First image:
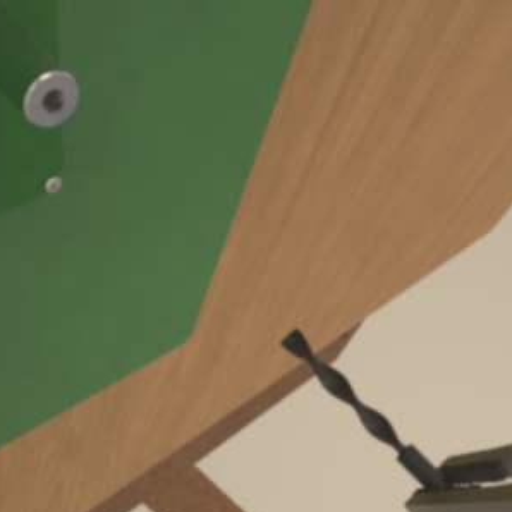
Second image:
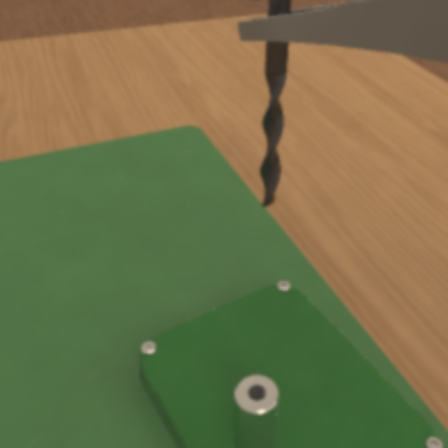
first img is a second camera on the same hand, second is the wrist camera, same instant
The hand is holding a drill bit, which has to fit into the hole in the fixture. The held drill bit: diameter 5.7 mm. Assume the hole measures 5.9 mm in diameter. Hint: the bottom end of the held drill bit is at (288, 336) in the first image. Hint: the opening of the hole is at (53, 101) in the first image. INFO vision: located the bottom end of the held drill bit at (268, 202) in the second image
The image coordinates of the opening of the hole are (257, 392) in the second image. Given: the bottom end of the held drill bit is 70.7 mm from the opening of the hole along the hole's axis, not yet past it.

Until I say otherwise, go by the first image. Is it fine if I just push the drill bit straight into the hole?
Yes. It's lined up and straight, so slide it straight in.
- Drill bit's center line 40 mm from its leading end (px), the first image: (407, 455)
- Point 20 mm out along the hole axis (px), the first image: (123, 171)
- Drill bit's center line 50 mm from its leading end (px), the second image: (278, 27)
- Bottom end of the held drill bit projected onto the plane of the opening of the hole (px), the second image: (257, 392)
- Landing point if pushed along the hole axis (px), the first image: (53, 101)
